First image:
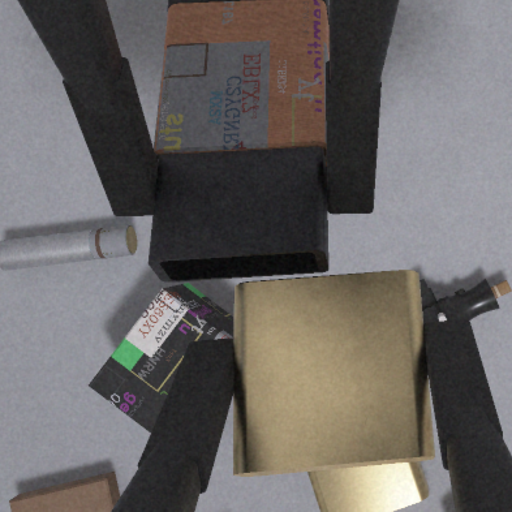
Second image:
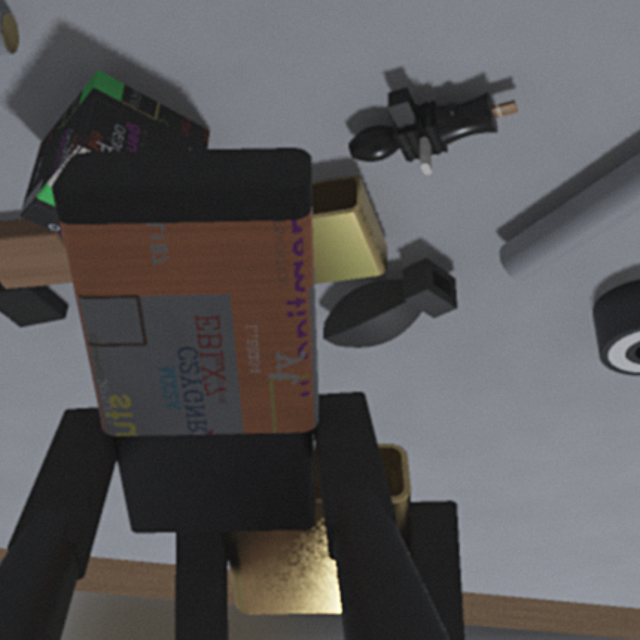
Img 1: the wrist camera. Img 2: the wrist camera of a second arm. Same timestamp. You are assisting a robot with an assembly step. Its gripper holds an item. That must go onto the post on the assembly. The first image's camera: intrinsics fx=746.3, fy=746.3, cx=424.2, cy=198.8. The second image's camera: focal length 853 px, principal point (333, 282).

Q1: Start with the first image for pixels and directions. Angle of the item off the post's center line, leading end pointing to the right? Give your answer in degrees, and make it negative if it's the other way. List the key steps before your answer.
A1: Leading end at (329, 285)
30 mm back along its center line: (335, 441)
If it were straight, that would be at (332, 439)
The difference has a component of 4.4 px to the right
At about 5.49 px/mm, that's 4.4 / 5.49 = 0.8 mm
Its back end leans asin(0.8 / 30) = 2° that way, so its leading end points to the left
=> -2
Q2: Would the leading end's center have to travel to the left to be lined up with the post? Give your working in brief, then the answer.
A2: Leading end at (329, 285), post at (241, 266)
Gap along the axis ≈ 1.0 mm
Pushed straight on, it lands at (329, 280)
Its miss has a component of 87.7 px to the right
Scale that way ≈ 5.22 px/mm
Offset = 87.7 / 5.22 = 16.8 mm
=> Yes
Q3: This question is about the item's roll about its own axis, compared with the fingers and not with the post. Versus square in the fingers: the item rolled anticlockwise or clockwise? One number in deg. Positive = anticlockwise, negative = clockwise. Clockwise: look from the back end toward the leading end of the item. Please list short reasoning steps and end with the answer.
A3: Across its leading end, its midline runs from (238, 292) to (418, 278)
Square in the fingers, that would run from (238, 292) to (418, 278)
So it's rolled about 0°
=> 0
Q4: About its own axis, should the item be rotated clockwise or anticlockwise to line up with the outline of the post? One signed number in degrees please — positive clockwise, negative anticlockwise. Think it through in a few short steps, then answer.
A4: Across its leading end, its midline runs from (238, 292) to (418, 278)
Matched to the post, that would run from (238, 292) to (418, 278)
So it's rolled about 0°
=> 0
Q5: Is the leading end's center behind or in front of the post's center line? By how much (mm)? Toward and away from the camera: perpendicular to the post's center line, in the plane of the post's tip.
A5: Behind, 7.3 mm
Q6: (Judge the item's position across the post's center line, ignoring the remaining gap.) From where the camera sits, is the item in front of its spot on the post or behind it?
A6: behind
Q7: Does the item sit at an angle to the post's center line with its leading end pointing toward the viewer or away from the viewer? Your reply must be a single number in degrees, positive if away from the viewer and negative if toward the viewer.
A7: -6
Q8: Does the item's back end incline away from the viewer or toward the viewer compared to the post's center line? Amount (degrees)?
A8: Away, 6 degrees
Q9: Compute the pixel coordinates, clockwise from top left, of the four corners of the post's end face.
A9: (145, 260), (324, 249), (329, 272), (162, 282)
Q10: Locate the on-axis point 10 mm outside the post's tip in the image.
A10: (239, 317)
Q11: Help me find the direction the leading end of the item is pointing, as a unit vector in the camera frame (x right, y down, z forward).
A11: [-0.09, -0.92, 0.37]
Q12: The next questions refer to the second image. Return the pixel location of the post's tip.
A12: (225, 508)
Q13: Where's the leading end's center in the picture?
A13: (314, 473)
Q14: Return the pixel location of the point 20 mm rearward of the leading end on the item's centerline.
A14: (318, 539)
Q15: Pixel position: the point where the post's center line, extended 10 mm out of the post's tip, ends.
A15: (229, 548)
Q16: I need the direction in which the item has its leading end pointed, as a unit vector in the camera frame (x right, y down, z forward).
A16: [-0.03, -0.80, -0.60]
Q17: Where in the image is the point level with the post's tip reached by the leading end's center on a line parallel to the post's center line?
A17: (313, 469)
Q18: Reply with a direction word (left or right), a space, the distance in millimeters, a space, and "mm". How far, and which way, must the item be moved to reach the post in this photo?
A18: left 16.6 mm
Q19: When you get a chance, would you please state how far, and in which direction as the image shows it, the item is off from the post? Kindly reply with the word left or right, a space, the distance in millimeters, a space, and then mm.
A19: right 16.6 mm
